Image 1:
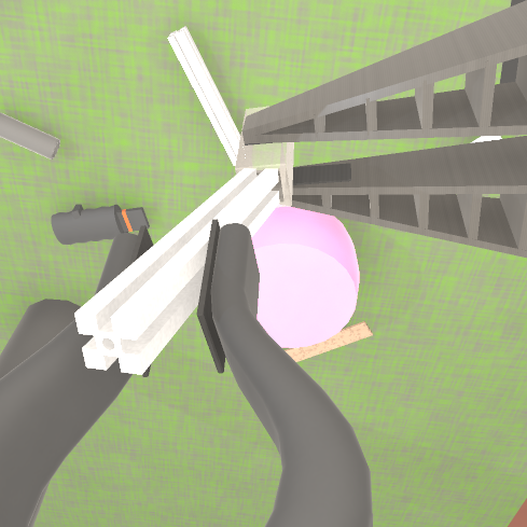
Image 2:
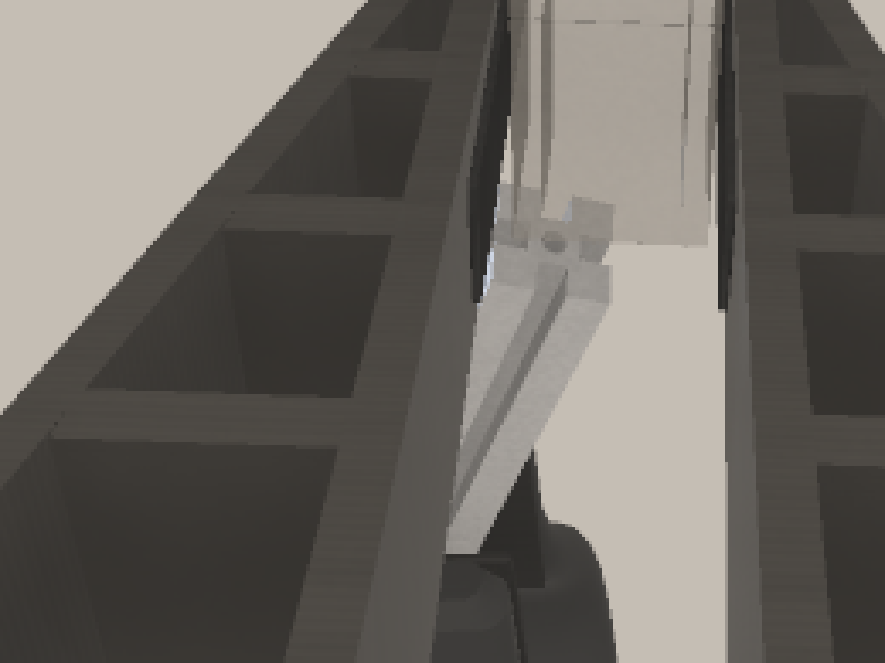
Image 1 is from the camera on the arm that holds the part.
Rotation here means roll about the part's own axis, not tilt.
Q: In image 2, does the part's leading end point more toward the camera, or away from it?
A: toward
